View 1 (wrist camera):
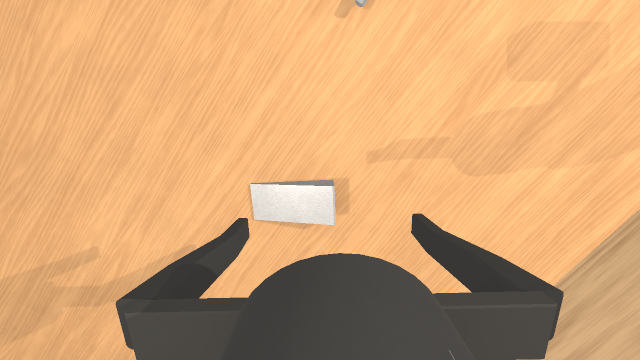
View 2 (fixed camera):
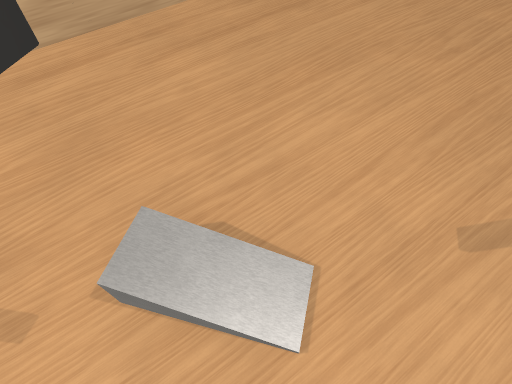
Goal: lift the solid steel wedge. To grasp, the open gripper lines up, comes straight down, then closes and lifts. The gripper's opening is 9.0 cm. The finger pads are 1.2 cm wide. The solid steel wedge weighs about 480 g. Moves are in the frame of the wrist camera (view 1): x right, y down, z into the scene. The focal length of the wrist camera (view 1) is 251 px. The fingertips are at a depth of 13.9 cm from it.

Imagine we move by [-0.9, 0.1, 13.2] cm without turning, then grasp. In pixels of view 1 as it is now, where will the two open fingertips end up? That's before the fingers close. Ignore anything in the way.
[275, 205] and [358, 203]

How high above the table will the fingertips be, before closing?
1.8 cm

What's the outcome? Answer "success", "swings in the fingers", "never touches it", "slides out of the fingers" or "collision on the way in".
slides out of the fingers
